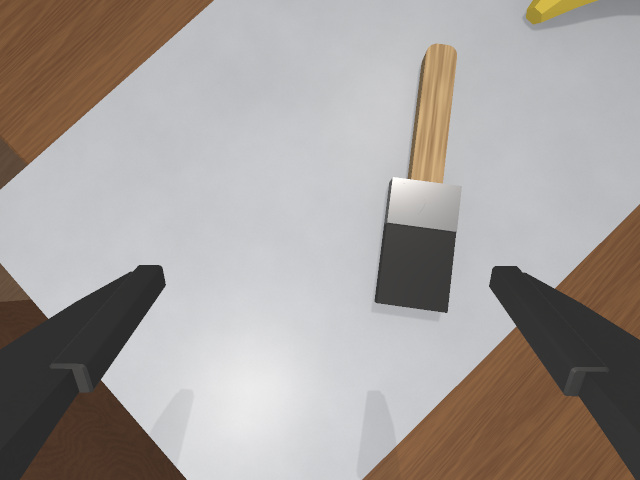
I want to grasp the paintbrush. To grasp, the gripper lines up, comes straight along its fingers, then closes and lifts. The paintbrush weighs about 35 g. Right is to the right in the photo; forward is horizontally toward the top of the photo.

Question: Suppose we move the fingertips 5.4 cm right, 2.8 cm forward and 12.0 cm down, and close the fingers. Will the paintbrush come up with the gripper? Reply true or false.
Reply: true

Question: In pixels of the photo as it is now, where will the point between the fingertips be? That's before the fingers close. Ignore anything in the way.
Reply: (420, 227)

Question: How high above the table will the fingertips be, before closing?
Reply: 0.6 cm
